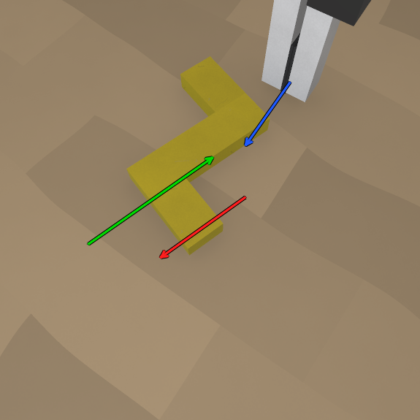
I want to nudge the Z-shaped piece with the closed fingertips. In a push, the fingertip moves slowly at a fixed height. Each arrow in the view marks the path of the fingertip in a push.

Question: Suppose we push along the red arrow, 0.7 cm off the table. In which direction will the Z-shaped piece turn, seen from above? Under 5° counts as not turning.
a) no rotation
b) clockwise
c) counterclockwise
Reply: b
